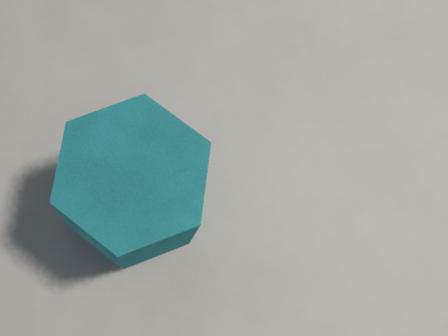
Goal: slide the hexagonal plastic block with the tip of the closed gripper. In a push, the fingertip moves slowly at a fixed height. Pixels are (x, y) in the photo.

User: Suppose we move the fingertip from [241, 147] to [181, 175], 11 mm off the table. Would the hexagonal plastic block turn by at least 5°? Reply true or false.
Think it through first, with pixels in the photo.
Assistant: In the photo, it goes mostly left.
The center of mass is at [132, 188]. Projected to the push's height, it's at [133, 194].
The push's line passes through the center of mass.
Pushing left, through the center of mass, slides it with almost no turn.
Answer: false
